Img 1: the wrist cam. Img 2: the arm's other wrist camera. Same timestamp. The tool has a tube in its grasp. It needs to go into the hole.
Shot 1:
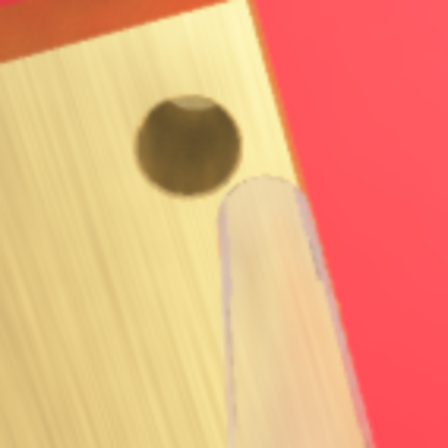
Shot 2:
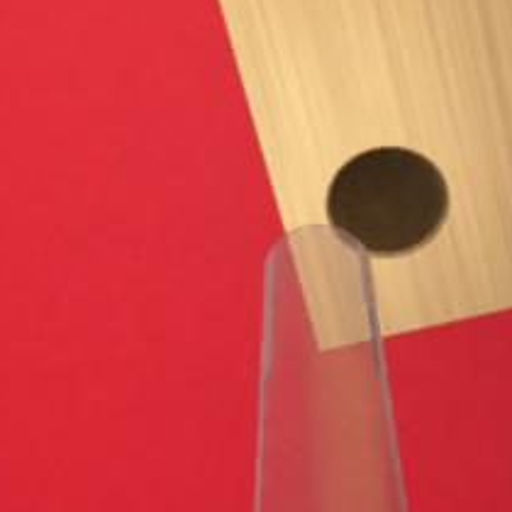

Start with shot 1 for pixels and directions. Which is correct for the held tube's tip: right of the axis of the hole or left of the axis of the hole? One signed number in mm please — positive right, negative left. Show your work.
Tip at [263, 217], hole at [188, 147]
Gap along the axis ≈ 20.6 mm
Pushed straight in, it lands at [257, 160]
Its miss has a component of 69.4 px right
Scale that way ≈ 7.35 px/mm
Offset = 69.4 / 7.35 = 9.4 mm
So: 9.4
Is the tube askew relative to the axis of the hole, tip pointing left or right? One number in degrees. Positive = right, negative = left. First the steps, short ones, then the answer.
Tip at [263, 217]
30 mm back along its center line: [284, 349]
If it were straight, that would be at [276, 342]
The difference has a component of 7.7 px right
At about 11.05 px/mm, that's 7.7 / 11.05 = 0.7 mm
Its back end leans asin(0.7 / 30) = 1° that way, so its tip points left
So: -1
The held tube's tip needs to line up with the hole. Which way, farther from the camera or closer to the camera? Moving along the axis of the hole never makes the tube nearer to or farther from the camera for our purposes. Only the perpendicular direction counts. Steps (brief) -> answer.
Shot 1: tip at [263, 217], hole at [188, 147]
Shot 2: tip at [317, 269], hole at [387, 203]
Let g be the gap along the axis, d the offset away from shot 1's camera, and s the offset to the right in shot 1
s ≈ 9.4 mm
In shot 1 it looks 7.3 mm out along the axis: 0.31 g + 0.94 d - 0.1 s = 7.3
In shot 2 it looks 5.1 mm out along the axis: 0.43 g - 0.87 d - 0.23 s = 5.1
Solving: g = 20.8 mm, d = 1.9 mm
So: closer
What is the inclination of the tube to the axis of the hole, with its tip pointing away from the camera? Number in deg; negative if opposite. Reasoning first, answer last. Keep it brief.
If it were straight, the tube would be seen about 22° from end-on
It's seen about 23° from end-on
Its back end leans 23 - 22 = 1° farther from the camera, so its tip points closer to the camera
So: -1
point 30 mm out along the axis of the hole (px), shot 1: [180, 234]
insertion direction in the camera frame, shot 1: [-0.03, -0.18, 0.98]
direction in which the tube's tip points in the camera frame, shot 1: [-0.06, -0.20, 0.98]
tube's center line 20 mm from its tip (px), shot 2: [323, 370]
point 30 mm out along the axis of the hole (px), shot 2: [418, 332]
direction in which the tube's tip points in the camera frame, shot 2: [0.04, -0.32, 0.95]
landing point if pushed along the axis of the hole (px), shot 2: [310, 188]
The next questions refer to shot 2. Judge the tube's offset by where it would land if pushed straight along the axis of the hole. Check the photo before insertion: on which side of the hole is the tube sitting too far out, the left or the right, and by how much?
The left, 8.9 mm
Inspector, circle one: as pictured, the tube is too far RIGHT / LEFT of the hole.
Left
